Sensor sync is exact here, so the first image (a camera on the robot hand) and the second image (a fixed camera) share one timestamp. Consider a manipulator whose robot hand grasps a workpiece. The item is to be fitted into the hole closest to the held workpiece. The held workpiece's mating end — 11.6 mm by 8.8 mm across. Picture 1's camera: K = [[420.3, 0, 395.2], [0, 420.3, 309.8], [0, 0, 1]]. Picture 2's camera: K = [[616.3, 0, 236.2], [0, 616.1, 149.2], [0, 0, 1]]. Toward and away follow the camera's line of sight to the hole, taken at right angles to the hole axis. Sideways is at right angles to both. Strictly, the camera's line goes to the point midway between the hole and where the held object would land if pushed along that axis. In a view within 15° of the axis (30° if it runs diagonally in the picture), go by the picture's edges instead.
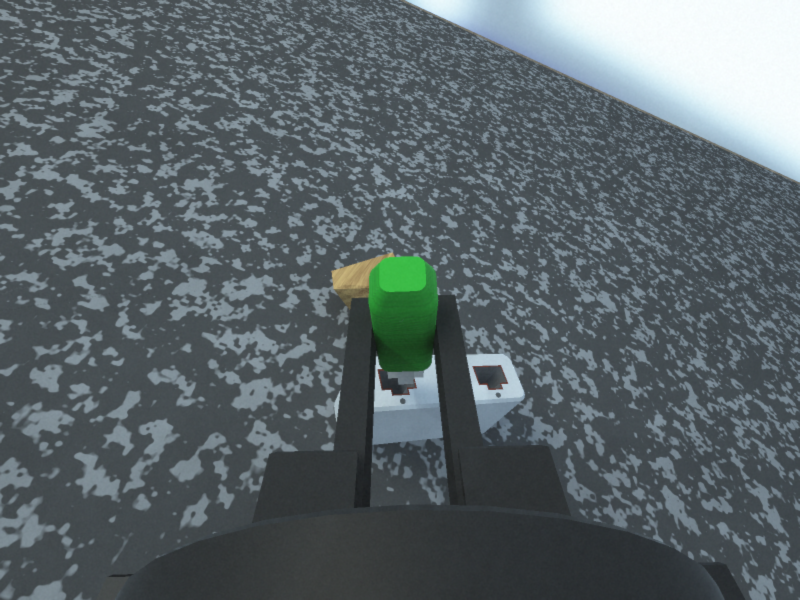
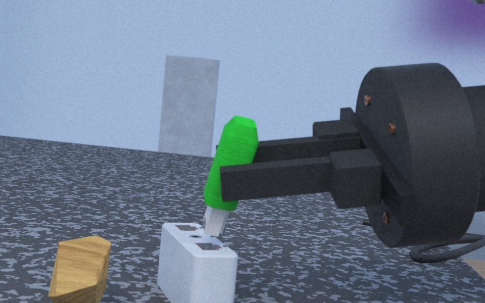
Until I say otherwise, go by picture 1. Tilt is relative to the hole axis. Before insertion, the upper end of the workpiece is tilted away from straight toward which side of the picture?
Left

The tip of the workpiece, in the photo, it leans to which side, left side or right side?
right

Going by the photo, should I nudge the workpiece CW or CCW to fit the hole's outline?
Nudge it 10° CCW.

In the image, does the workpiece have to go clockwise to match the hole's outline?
No.

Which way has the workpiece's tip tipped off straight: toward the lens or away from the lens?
Away from the lens, by 18°.

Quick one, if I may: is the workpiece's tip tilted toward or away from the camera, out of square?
Away
